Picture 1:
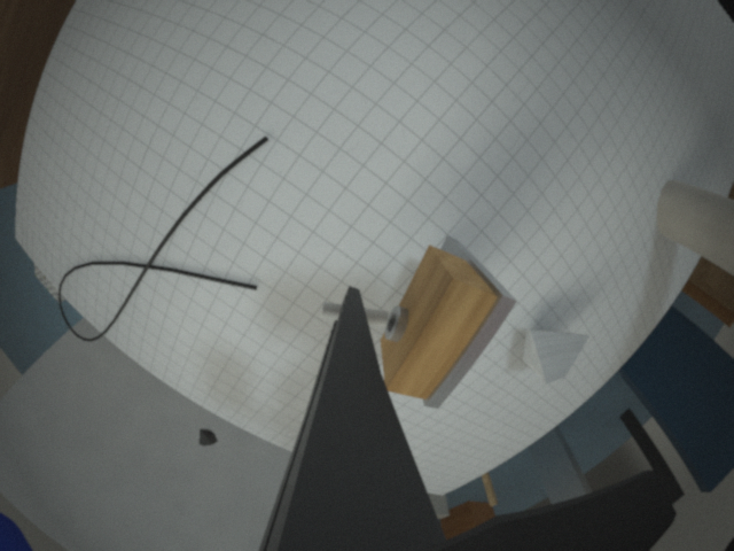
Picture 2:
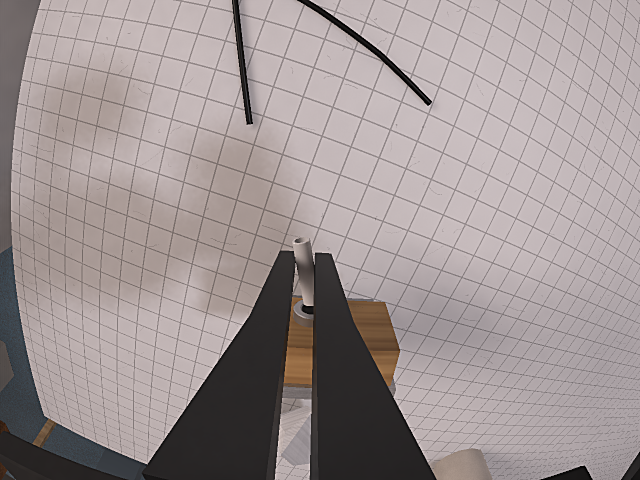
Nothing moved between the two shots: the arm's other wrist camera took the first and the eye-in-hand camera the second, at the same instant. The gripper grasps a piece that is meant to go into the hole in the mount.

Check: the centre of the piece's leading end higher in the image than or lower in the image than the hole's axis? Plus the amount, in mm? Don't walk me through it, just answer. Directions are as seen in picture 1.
0.5 mm higher
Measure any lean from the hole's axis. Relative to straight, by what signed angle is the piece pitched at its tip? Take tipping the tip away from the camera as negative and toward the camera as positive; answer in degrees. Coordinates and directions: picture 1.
+8°
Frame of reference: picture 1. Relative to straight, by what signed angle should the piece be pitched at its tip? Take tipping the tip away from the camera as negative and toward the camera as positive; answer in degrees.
-8°
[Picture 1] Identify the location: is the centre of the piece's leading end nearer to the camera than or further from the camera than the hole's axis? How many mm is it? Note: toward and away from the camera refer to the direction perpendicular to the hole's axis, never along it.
1.4 mm further
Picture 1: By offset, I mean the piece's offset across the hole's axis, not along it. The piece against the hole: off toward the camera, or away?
away
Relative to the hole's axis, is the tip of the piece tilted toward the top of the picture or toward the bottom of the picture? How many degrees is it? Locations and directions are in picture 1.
10° up
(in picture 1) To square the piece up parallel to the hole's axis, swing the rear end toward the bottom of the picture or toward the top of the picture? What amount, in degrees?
10° up
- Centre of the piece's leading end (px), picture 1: [386, 319]
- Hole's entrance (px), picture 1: [391, 322]
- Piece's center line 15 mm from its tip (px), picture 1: [353, 314]
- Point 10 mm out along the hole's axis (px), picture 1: [371, 315]
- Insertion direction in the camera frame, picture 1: [0.93, 0.33, 0.15]
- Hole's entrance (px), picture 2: [312, 307]
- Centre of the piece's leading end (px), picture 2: [311, 301]
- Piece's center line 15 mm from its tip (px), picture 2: [306, 271]
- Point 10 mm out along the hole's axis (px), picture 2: [313, 288]
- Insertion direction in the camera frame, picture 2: [-0.06, 0.93, 0.36]
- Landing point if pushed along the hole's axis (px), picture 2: [311, 306]
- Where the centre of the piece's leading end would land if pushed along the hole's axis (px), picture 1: [391, 320]
